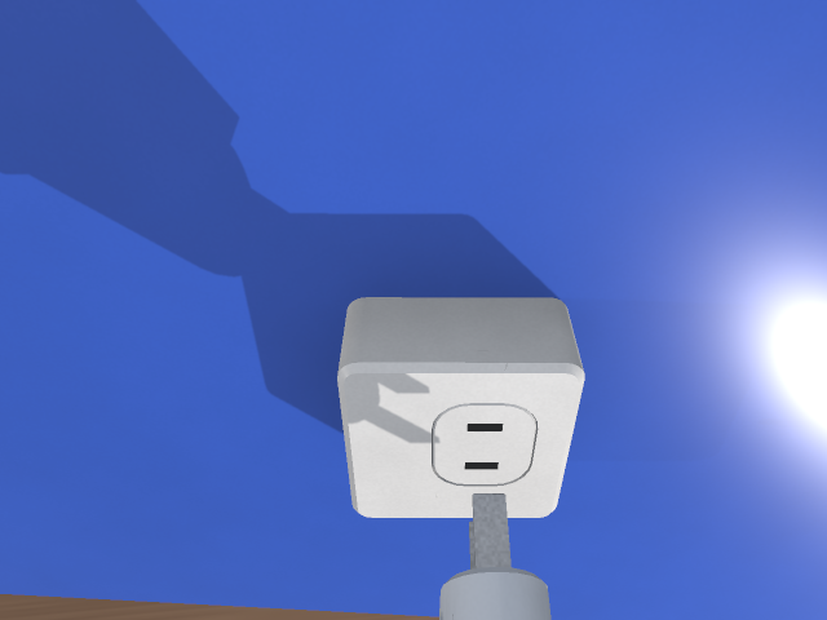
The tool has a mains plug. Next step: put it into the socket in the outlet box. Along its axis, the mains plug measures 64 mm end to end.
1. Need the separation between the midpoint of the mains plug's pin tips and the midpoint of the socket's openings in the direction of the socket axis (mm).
12.9 mm
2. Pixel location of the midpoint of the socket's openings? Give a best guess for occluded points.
(483, 447)
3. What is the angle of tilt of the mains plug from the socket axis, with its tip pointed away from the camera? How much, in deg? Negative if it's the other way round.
-9
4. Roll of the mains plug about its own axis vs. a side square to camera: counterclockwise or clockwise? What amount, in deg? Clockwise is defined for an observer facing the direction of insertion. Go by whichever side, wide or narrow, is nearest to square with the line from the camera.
clockwise, 5°
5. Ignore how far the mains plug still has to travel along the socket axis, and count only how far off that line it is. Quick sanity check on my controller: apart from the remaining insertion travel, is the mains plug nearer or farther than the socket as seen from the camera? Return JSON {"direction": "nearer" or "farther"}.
{"direction": "farther"}
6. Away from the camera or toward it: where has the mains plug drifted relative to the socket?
Away from it
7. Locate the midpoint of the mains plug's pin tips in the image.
(486, 508)
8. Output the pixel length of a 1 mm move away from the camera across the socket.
3.0
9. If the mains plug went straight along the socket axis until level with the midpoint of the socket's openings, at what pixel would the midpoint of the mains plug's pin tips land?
(482, 457)
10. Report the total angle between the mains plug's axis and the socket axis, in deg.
10°
